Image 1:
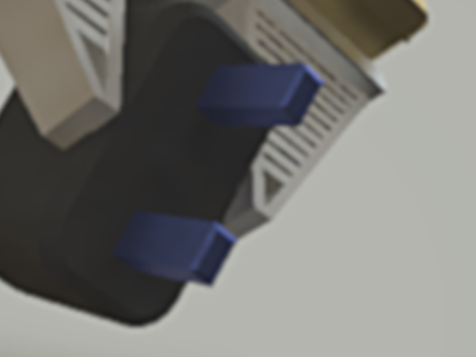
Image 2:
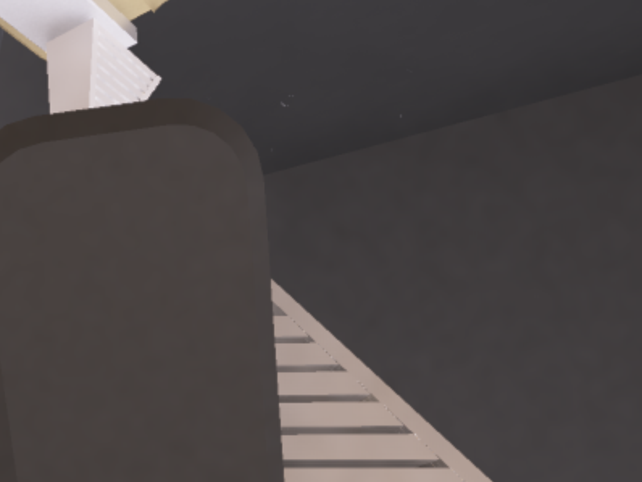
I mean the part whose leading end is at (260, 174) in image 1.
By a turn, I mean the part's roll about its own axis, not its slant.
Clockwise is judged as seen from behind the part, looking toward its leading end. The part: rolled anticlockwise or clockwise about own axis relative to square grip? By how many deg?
5 degrees anticlockwise
